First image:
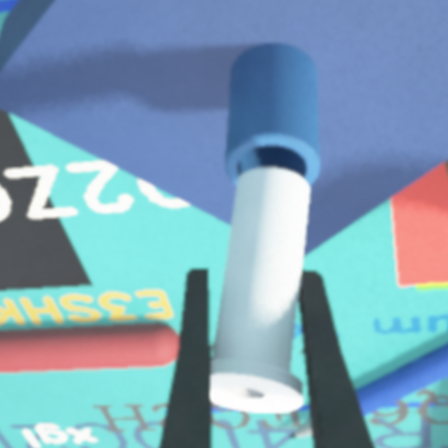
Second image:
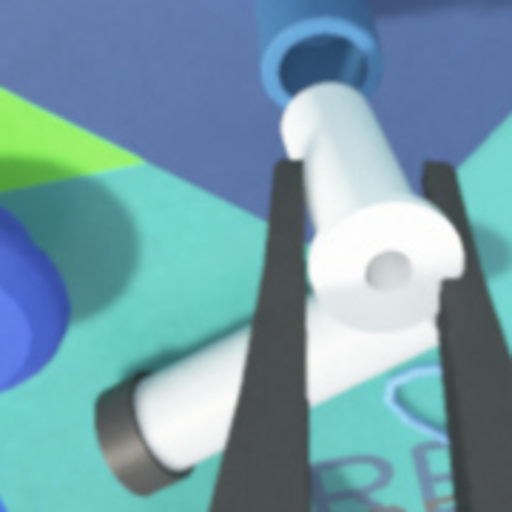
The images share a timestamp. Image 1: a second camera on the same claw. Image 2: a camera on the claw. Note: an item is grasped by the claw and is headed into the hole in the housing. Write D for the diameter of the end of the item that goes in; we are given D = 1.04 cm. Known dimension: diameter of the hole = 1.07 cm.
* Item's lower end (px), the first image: [273, 186]
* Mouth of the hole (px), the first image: [272, 168]
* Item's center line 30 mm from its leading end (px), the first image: [248, 387]
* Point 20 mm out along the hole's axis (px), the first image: [270, 277]
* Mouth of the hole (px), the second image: [323, 71]
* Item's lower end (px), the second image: [327, 124]
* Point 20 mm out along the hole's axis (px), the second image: [340, 178]
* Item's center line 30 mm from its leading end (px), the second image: [386, 265]
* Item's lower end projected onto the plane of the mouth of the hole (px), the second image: [322, 93]
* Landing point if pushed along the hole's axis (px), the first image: [273, 154]
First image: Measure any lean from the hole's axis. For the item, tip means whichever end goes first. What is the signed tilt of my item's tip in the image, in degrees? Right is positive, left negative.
5°
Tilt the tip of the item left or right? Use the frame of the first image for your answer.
Left
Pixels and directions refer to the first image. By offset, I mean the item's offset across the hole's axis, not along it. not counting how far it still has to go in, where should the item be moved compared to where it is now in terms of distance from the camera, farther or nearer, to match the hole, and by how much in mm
farther, 3.2 mm
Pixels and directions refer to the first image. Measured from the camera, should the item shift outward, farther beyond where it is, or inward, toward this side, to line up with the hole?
Outward
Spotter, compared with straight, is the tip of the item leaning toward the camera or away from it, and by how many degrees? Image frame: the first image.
Toward the camera, 10°
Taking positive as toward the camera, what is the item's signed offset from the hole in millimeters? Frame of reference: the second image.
-3.1 mm
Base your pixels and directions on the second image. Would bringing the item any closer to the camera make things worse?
No
